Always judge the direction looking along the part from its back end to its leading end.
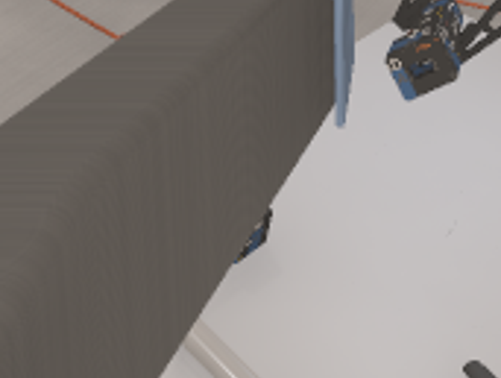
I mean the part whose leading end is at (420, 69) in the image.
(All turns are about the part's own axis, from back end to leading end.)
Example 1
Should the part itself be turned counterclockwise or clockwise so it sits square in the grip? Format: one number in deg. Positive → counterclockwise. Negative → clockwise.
-22
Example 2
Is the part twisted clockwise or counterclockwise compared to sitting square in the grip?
counterclockwise
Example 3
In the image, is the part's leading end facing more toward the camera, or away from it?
toward
